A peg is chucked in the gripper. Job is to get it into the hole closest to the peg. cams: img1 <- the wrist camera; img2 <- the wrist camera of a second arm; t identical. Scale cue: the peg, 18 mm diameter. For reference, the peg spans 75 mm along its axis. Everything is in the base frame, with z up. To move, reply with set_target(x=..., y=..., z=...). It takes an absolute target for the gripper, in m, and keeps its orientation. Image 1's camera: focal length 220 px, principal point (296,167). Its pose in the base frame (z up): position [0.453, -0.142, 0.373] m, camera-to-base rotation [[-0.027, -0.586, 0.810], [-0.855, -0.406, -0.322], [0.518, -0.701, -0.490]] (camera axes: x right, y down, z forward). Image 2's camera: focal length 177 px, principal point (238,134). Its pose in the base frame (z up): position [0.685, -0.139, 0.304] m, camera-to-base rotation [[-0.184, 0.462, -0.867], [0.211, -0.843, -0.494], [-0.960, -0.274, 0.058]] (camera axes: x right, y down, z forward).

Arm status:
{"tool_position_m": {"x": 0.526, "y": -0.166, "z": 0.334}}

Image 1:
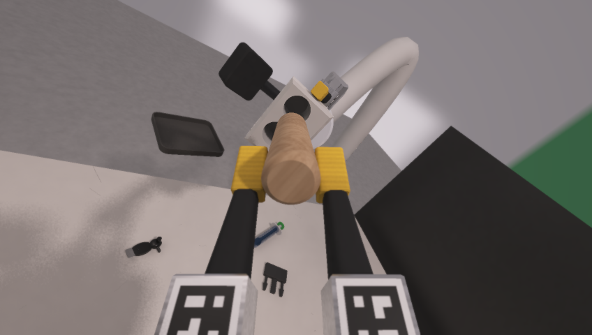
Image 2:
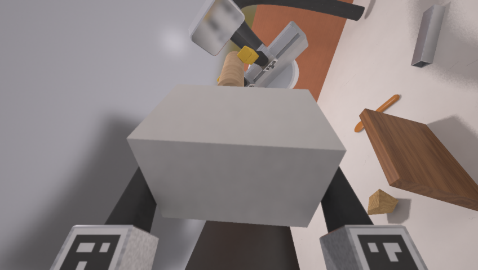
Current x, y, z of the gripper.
{"x": 0.526, "y": -0.166, "z": 0.334}

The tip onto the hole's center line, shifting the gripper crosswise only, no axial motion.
set_target(x=0.527, y=-0.166, z=0.340)
